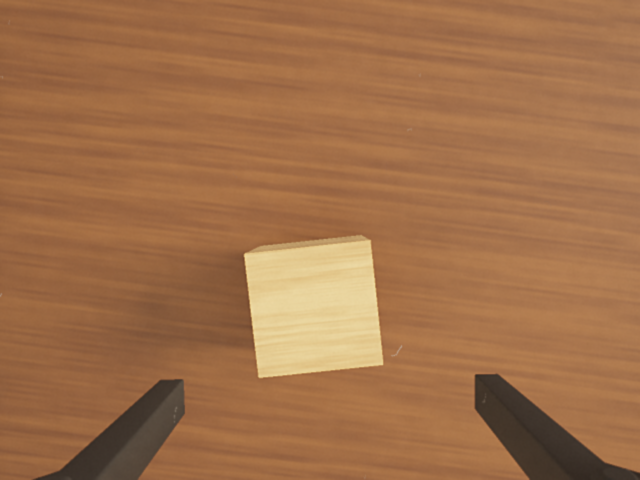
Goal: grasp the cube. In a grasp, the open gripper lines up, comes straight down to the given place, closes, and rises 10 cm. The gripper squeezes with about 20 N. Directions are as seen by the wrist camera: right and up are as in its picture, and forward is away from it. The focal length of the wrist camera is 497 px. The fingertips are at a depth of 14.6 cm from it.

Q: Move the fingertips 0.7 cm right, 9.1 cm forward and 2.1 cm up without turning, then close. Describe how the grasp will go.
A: It's held firmly, and lifts cleanly.

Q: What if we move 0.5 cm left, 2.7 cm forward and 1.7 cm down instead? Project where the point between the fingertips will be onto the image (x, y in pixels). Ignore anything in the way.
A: (313, 420)

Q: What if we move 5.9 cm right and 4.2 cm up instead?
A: (530, 252)

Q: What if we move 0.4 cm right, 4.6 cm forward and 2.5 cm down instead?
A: (336, 422)
